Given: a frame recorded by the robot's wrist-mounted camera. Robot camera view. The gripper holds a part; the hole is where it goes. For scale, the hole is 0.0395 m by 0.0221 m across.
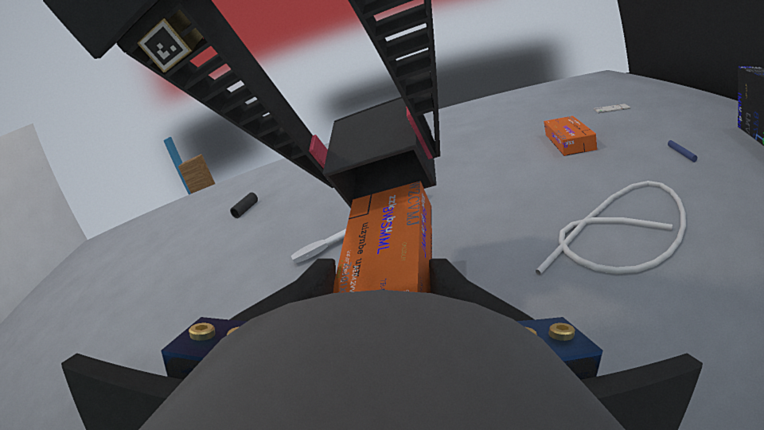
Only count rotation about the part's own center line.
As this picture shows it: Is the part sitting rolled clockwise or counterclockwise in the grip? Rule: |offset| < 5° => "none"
Counterclockwise

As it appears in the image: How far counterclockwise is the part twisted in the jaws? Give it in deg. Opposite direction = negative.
24

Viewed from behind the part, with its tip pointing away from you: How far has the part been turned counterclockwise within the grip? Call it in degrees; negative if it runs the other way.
24
